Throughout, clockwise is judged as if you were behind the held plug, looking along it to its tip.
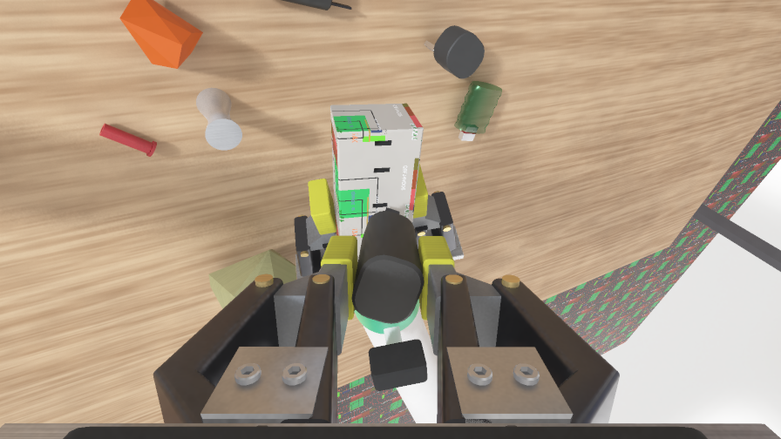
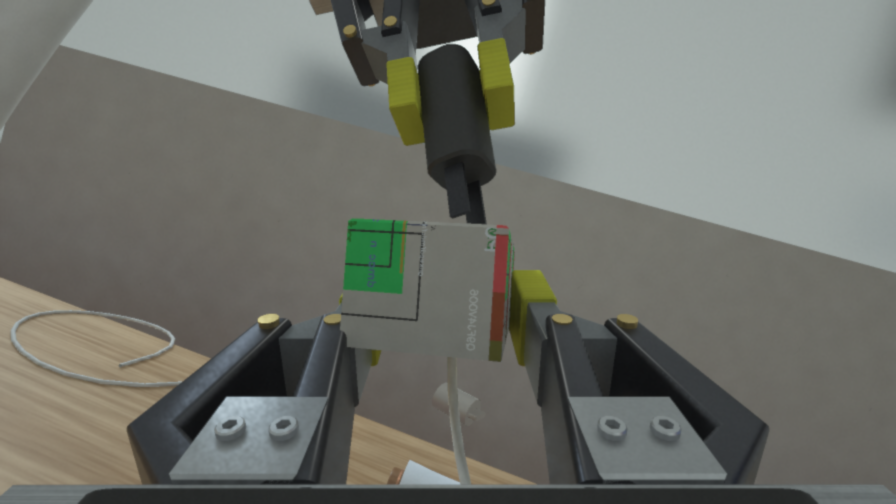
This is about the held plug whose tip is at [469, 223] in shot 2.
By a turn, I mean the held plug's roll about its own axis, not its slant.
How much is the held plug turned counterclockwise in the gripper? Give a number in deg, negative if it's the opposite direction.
-19
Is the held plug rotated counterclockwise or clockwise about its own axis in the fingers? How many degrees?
clockwise, 19°
